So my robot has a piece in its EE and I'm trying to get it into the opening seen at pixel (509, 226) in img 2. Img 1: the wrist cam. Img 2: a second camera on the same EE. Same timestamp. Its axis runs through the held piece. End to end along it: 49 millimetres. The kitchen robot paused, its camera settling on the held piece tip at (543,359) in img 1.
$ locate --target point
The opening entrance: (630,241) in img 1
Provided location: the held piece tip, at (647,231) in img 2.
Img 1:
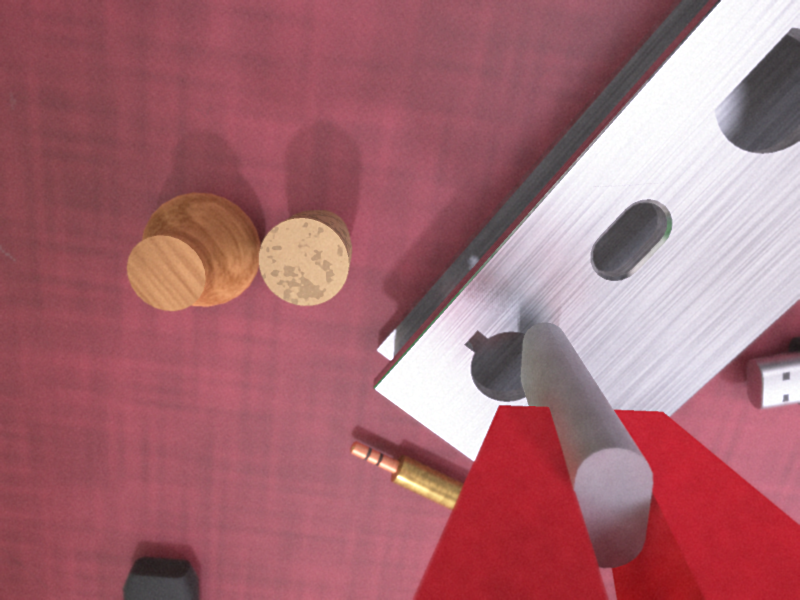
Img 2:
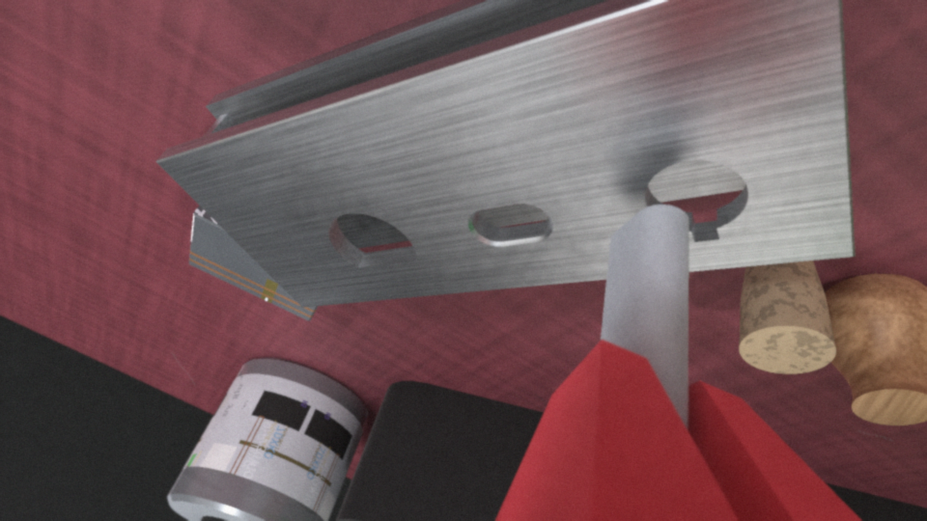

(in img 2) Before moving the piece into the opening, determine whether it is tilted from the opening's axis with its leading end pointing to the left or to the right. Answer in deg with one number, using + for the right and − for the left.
-3
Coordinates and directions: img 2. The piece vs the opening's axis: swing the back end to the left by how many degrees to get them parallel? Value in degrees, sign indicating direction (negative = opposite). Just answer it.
3
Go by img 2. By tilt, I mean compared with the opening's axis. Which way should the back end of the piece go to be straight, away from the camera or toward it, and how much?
Toward the camera, 6 degrees.
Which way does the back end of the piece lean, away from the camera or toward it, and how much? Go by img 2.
Away from the camera, 6 degrees.
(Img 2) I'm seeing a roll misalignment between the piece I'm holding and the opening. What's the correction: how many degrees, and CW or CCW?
39° CW
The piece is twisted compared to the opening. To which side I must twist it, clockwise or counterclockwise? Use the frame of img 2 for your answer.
Clockwise
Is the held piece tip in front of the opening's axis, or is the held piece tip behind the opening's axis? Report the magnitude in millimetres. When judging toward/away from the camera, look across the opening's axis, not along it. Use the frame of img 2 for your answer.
in front, 13.4 mm
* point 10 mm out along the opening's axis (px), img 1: (652,252)
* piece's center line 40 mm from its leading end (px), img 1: (591,467)
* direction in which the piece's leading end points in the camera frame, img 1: [0.09, -0.25, 0.96]
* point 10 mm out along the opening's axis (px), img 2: (497,263)
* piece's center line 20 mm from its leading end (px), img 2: (642,337)
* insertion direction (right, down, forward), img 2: [0.27, -0.75, 0.61]
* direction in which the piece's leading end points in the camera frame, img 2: [0.21, -0.81, 0.54]
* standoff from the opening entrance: 7.4 mm
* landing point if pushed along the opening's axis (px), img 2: (651,201)
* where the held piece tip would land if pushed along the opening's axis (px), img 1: (534,345)
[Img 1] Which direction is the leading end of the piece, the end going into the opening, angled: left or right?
right
